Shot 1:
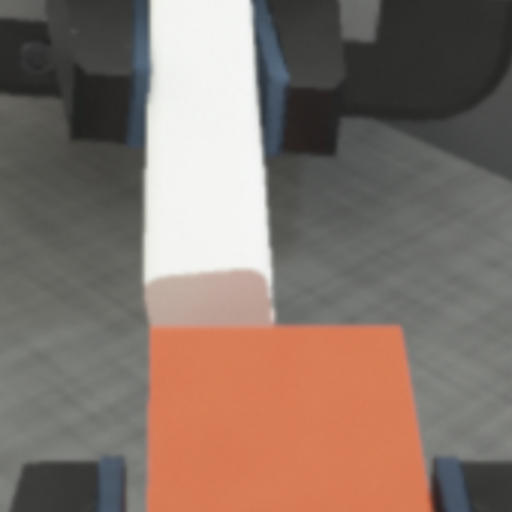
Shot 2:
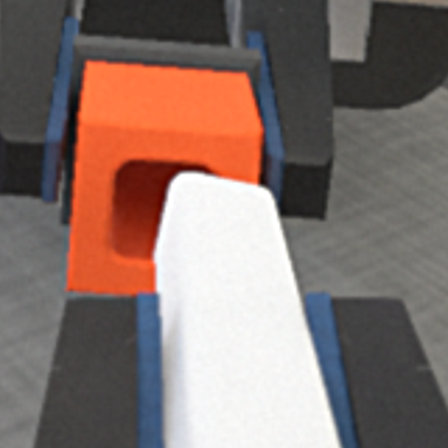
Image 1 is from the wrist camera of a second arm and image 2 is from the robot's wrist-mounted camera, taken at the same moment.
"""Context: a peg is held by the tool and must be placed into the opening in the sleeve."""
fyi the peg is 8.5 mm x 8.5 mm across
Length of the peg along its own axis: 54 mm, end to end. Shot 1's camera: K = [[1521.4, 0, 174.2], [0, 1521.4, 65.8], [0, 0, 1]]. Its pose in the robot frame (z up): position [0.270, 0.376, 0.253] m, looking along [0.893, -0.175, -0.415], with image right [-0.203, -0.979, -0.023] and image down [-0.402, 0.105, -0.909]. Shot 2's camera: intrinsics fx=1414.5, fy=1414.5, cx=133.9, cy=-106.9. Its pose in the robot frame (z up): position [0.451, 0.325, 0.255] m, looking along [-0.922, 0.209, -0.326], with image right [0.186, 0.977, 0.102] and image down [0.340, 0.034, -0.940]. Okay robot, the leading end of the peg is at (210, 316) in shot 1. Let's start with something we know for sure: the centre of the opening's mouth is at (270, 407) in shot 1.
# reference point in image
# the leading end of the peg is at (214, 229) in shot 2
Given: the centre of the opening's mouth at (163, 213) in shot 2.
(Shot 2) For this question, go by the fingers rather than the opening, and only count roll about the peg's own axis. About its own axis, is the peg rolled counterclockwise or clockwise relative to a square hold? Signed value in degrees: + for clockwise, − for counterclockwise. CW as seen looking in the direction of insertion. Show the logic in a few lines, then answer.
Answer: Across its tip, its midline runs from (163, 219) to (265, 240)
Square in the fingers, that would run from (162, 229) to (267, 229)
So it's rolled about 12° clockwise
So: 12
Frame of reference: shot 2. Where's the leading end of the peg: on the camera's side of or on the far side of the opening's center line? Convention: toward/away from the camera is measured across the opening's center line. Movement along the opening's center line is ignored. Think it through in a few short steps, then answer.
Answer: Shot 2: tip at (214, 229), opening at (163, 213)
Shot 1: tip at (210, 316), opening at (270, 407)
Let g be the gap along the axis, d the offset away from shot 2's camera, and s the offset to the right in shot 2
s ≈ 4.1 mm
In shot 2 it looks 1.5 mm out along the axis: 0.36 g + 0.93 d - 0.04 s = 1.5
In shot 1 it looks 6.4 mm out along the axis: 0.75 g - 0.64 d + 0.17 s = 6.4
Solving: g = 6.9 mm, d = -0.9 mm
So: camera's side
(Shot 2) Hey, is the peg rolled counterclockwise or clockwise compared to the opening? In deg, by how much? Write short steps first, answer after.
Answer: Across its tip, its midline runs from (163, 219) to (265, 240)
Matched to the opening, that would run from (162, 225) to (266, 233)
So it's rolled about 7° clockwise
So: clockwise, 7°
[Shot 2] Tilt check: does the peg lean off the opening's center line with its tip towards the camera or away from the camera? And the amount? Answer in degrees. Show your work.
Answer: If it were straight, the peg would be seen about 22° from end-on
It's seen about 22° from end-on
Its rear end leans 22 - 22 = 0°
So: 0°
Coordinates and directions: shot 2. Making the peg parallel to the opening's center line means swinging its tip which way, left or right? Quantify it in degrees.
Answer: 0°
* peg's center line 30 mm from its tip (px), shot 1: (203, 63)
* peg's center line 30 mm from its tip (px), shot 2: (241, 417)
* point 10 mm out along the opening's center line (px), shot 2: (166, 260)
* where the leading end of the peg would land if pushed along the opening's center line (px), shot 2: (210, 199)
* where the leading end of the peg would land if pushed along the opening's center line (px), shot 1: (212, 391)
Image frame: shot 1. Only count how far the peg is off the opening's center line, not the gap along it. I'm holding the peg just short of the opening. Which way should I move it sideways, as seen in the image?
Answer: Right.
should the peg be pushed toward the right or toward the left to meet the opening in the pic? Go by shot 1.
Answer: toward the right
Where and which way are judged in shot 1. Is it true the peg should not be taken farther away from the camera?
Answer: No
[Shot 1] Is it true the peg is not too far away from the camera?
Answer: Yes
